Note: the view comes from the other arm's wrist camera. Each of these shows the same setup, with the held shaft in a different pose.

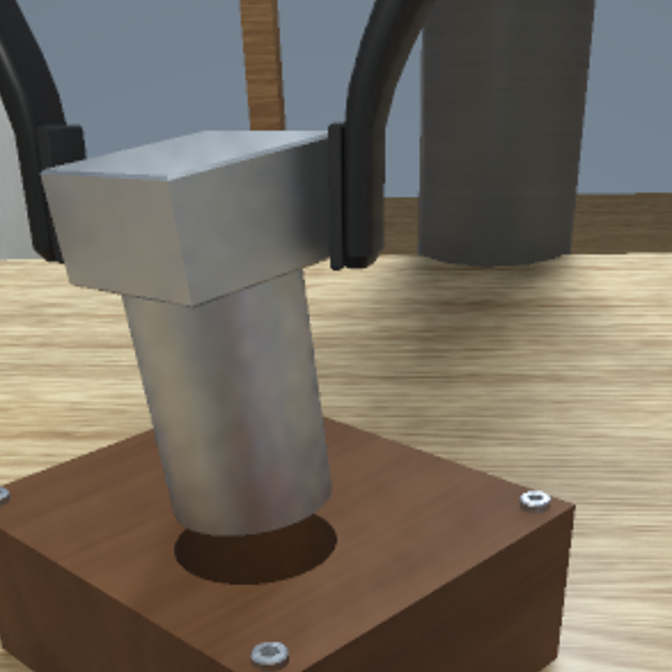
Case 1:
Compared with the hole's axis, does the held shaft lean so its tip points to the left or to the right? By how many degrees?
right, 4°
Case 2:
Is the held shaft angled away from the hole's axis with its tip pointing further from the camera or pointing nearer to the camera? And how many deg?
nearer, 2°
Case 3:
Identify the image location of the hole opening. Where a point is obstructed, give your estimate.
(255, 542)
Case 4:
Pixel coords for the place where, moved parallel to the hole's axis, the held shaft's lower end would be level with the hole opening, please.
(255, 524)

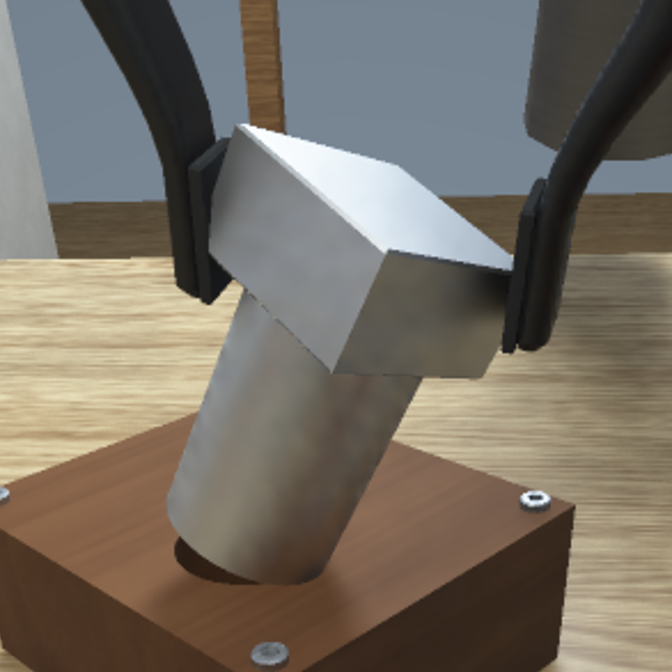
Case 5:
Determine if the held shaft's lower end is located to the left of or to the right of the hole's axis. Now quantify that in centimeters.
left, 0.1 cm
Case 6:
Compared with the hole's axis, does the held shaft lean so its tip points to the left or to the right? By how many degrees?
left, 25°
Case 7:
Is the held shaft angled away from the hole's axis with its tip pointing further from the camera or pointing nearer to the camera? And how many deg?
further, 7°
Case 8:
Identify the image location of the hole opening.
(255, 542)
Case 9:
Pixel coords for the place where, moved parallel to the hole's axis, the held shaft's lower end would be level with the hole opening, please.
(253, 562)

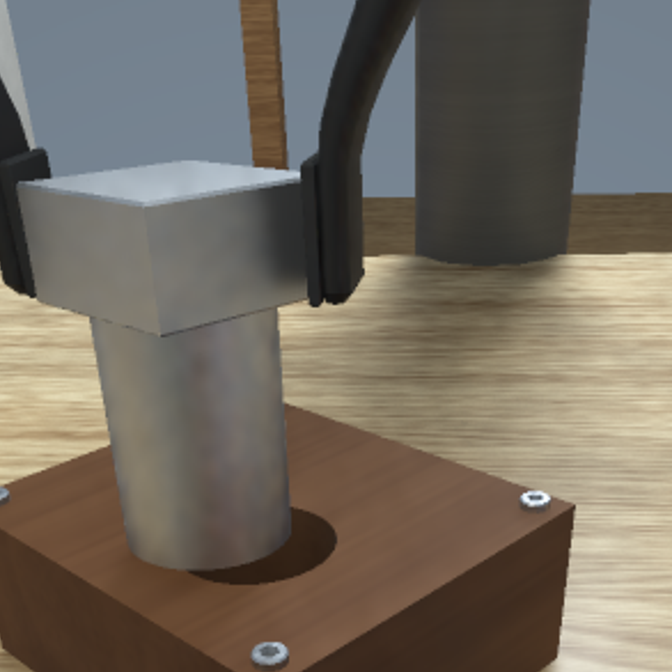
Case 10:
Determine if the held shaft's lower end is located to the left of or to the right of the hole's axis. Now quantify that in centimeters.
left, 0.8 cm
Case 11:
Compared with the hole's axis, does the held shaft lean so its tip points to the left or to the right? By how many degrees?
left, 1°
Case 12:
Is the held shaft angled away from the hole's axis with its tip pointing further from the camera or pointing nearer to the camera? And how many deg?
nearer, 3°
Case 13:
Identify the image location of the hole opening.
(255, 542)
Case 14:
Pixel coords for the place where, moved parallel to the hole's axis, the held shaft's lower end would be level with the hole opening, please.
(211, 545)

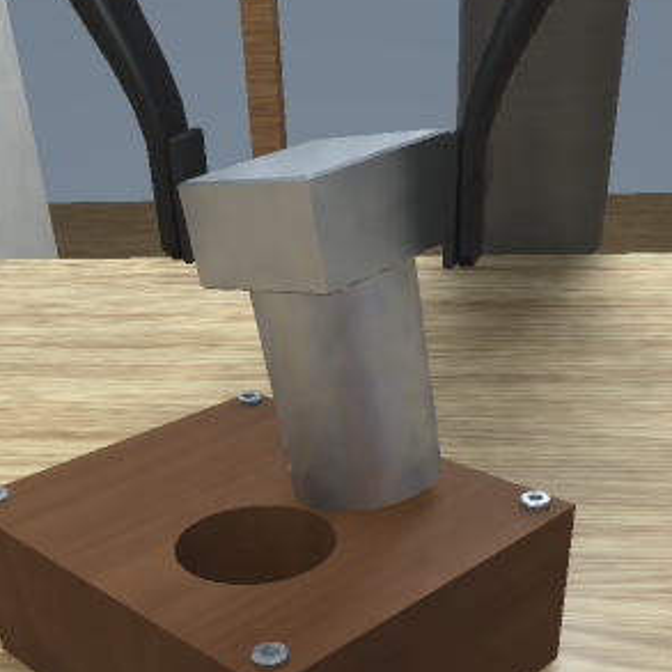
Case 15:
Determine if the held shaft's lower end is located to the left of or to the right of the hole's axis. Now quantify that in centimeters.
right, 2.2 cm
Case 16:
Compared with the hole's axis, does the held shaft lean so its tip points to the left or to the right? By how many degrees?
right, 8°
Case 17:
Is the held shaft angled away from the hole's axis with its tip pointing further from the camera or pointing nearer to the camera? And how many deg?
nearer, 3°
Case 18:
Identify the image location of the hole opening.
(255, 542)
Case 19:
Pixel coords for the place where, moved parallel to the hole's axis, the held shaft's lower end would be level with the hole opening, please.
(368, 488)

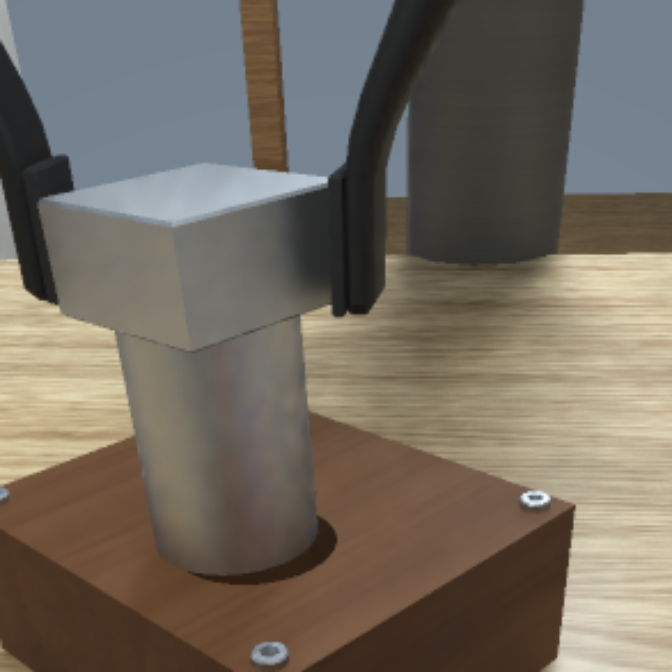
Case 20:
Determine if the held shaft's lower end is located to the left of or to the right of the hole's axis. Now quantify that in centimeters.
left, 0.3 cm
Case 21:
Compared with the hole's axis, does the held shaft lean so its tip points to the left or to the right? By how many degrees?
right, 1°
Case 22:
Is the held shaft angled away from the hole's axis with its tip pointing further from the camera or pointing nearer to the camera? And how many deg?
0°
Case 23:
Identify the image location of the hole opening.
(255, 542)
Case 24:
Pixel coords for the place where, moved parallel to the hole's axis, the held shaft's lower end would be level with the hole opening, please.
(238, 540)

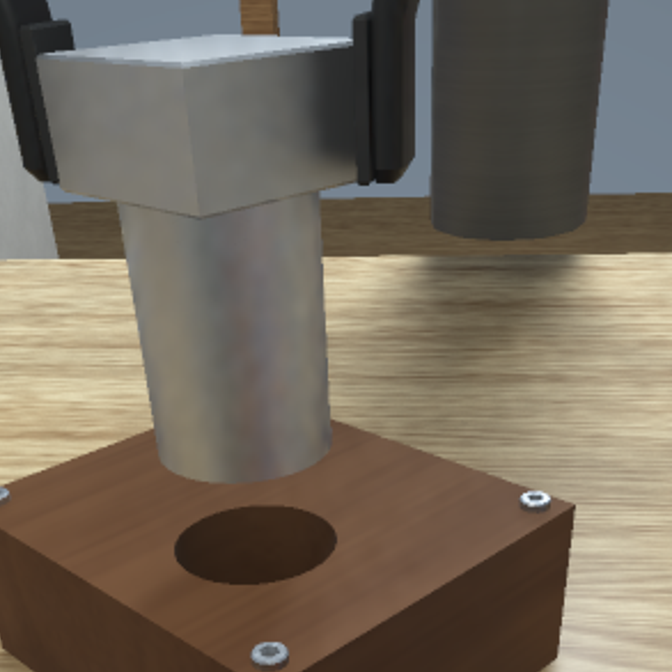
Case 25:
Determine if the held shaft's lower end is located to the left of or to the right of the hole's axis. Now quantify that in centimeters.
0.0 cm
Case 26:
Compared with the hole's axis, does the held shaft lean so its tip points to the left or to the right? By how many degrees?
0°
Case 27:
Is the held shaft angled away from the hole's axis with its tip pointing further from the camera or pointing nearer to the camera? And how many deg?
0°
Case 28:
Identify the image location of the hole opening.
(255, 542)
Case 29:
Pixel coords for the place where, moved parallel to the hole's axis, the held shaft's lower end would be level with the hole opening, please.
(255, 542)

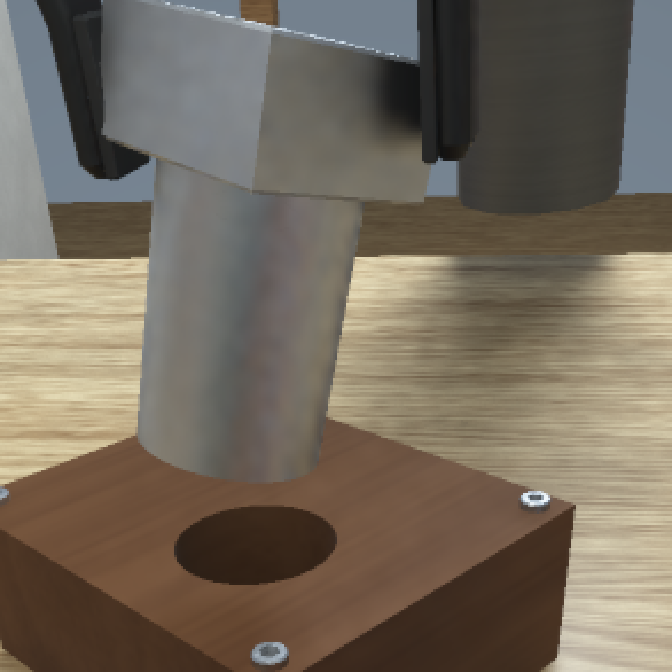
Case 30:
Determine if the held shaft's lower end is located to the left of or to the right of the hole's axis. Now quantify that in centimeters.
left, 0.3 cm
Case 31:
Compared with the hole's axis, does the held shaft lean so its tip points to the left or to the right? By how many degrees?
left, 13°
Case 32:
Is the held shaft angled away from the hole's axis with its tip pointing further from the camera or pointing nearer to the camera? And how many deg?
nearer, 2°
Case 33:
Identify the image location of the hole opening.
(255, 542)
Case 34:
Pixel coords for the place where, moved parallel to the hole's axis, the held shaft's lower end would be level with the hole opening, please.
(242, 562)

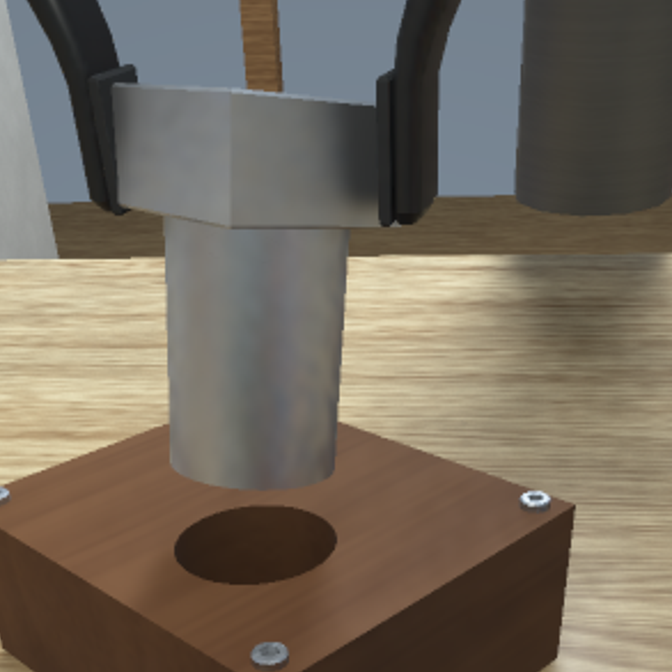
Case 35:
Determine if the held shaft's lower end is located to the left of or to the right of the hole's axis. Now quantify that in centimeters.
right, 0.1 cm
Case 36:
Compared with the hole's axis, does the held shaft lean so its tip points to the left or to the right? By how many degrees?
left, 7°
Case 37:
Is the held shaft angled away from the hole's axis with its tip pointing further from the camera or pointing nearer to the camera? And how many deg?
nearer, 7°
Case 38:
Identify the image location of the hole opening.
(255, 542)
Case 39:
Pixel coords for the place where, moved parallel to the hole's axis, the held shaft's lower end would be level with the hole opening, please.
(259, 524)
